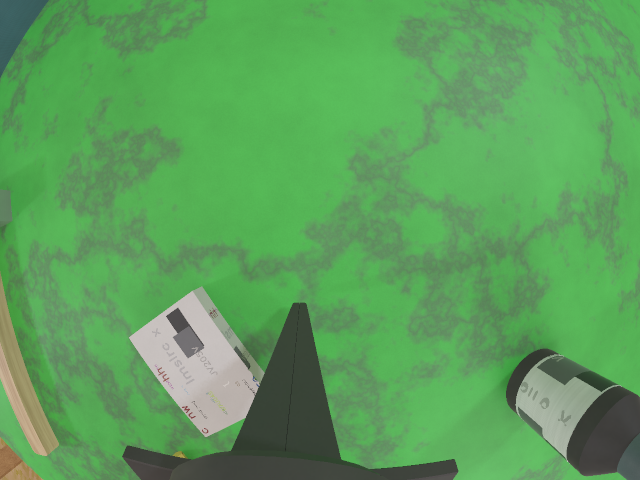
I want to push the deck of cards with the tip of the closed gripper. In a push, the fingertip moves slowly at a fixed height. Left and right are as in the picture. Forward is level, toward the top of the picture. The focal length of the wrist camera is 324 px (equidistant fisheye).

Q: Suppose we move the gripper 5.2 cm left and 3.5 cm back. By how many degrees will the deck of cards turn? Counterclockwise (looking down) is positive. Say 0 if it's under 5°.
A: 0
